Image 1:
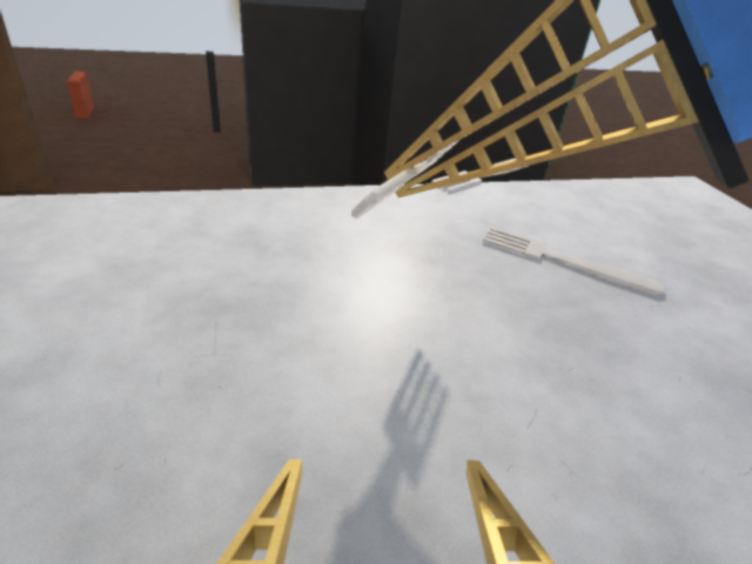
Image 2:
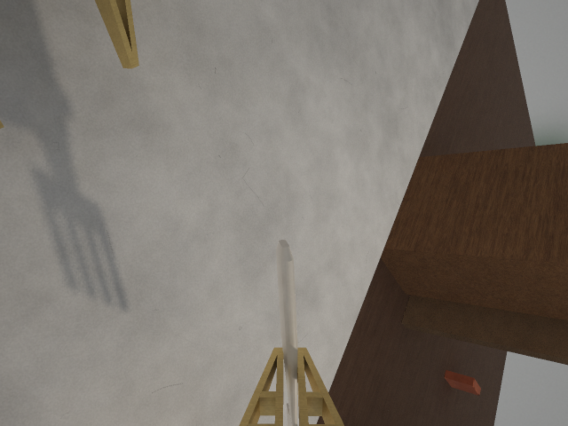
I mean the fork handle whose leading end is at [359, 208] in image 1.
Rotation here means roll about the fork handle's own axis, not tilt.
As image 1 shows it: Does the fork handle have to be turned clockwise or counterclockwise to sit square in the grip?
clockwise

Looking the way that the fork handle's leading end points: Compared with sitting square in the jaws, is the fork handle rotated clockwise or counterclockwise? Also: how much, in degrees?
clockwise, 11.4°
